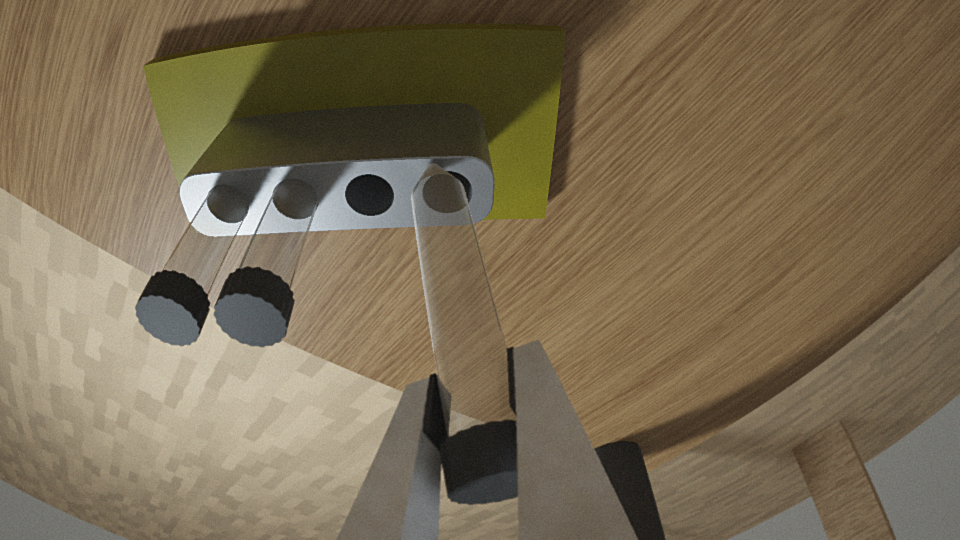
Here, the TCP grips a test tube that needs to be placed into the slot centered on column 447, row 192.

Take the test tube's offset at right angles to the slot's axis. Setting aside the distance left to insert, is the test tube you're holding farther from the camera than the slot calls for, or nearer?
Nearer

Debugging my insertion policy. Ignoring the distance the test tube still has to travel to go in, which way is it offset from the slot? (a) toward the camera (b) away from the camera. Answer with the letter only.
a

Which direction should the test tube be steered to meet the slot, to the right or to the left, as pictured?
It should be steered to the right.

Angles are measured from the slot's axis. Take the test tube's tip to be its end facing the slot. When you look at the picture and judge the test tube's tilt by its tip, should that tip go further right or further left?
The tip should go further right.

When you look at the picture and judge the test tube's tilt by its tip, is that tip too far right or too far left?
The tip is too far left.

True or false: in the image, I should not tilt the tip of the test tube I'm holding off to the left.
True

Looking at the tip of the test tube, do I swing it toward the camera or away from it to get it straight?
Away

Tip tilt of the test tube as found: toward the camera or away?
As found, the tip is tilted 6° toward the camera.
